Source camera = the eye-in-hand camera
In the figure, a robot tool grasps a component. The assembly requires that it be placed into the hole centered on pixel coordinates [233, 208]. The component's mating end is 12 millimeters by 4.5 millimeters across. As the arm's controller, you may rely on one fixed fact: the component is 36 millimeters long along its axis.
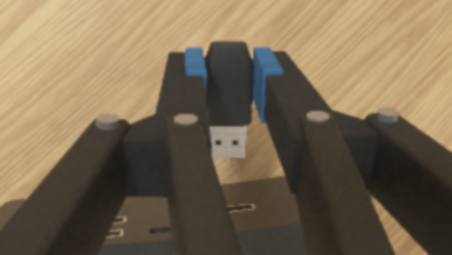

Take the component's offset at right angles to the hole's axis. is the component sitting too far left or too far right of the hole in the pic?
too far left
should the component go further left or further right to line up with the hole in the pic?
further right
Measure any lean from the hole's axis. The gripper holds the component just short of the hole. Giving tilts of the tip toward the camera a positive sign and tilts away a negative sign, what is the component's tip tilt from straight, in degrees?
-17°
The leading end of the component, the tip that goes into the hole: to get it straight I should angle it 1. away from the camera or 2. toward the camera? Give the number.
2
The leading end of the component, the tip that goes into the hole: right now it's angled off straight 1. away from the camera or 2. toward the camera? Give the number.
1
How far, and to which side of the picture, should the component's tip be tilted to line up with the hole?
7° to the right
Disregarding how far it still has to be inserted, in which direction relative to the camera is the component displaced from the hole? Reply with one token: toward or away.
toward
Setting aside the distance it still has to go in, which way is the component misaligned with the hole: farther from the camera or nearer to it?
Nearer
